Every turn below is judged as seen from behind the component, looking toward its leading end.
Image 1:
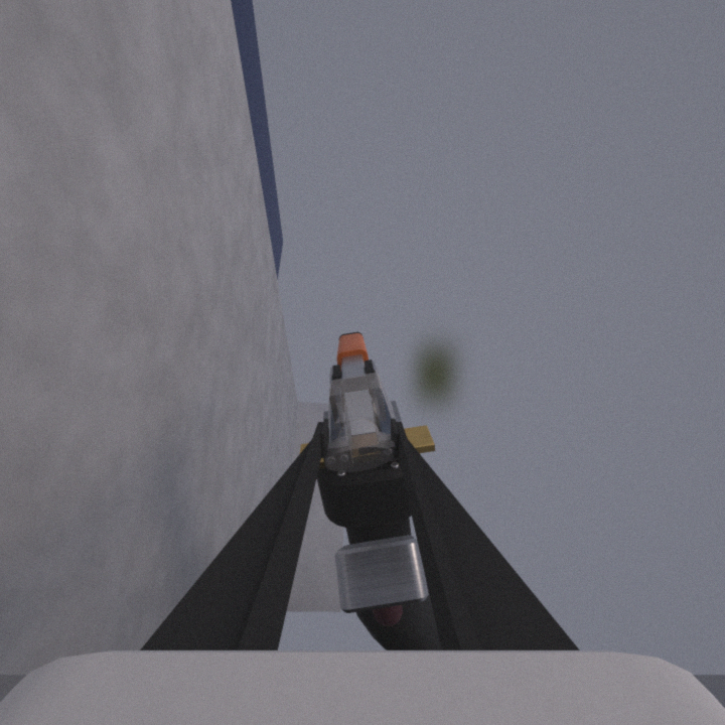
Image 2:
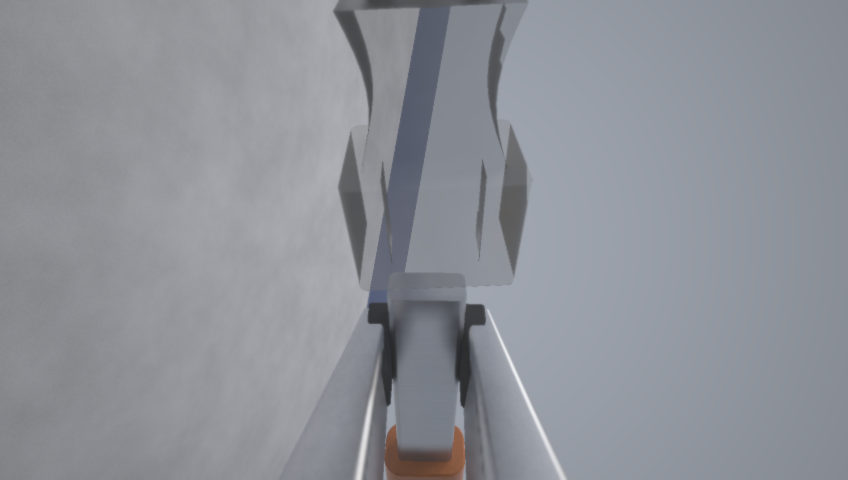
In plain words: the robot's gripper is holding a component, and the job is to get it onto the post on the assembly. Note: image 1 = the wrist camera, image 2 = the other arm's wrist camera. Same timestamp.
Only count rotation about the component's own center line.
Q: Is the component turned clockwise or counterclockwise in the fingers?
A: counterclockwise
